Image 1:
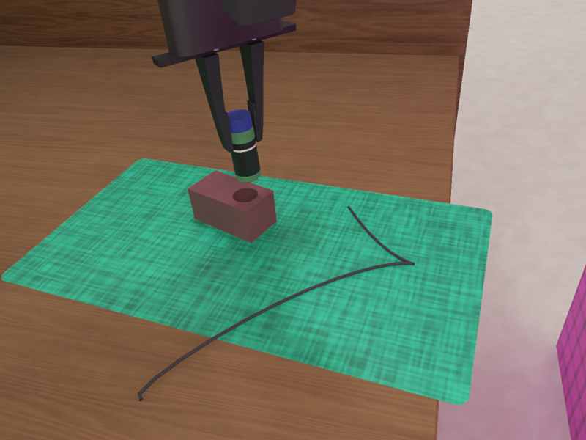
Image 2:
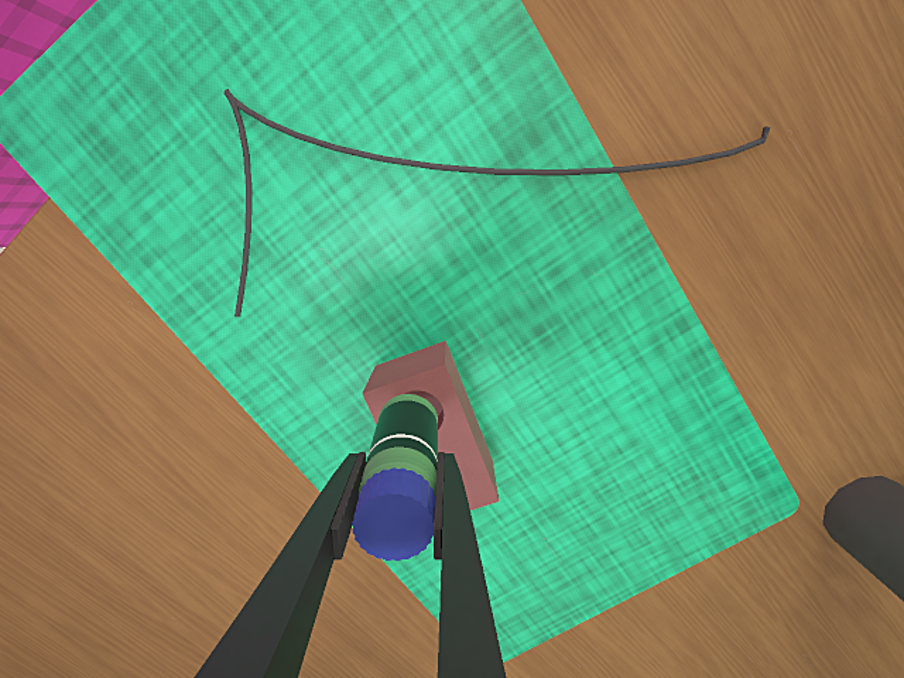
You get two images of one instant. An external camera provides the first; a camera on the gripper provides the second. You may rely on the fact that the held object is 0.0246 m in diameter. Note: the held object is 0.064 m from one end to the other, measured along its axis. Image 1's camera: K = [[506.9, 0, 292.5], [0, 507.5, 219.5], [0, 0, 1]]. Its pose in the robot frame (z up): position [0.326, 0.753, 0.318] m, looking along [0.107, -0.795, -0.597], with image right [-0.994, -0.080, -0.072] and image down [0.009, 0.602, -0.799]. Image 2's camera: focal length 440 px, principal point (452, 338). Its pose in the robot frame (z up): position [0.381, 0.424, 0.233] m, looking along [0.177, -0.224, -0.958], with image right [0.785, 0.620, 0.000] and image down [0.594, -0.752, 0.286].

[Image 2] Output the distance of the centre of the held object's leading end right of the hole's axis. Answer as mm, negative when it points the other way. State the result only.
-3.6

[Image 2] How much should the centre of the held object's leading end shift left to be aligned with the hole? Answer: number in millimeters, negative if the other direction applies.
-3.6

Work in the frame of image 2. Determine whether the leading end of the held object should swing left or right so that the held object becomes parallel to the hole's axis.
Right

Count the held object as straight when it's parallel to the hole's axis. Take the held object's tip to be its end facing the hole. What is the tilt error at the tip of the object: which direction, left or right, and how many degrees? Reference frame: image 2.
Left, 2°

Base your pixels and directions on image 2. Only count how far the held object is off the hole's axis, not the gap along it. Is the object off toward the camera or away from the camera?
toward the camera

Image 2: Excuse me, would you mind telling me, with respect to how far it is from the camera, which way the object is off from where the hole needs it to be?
Too near the camera

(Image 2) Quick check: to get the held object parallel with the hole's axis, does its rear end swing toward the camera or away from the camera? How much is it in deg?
1 degree toward
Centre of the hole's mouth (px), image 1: (245, 195)
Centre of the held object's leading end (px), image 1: (248, 176)
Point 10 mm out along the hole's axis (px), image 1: (243, 186)
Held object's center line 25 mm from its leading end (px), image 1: (244, 153)
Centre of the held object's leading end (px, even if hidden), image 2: (408, 418)
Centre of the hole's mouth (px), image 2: (417, 414)
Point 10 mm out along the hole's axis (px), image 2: (415, 424)
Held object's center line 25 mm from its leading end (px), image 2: (404, 451)
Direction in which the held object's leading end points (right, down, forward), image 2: [-0.03, -0.31, 0.95]
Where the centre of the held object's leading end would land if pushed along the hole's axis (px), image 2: (413, 393)
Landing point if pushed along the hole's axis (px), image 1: (252, 199)

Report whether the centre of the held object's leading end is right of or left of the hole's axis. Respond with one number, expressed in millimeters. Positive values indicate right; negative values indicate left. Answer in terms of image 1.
6.1

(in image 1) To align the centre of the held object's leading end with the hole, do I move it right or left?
Left

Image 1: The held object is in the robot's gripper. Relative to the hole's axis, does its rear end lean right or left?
Left

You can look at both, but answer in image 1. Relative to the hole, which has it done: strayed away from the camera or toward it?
toward

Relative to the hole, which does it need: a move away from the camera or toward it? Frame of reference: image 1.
away

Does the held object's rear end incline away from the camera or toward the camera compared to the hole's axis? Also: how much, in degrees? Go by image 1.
1 degree away
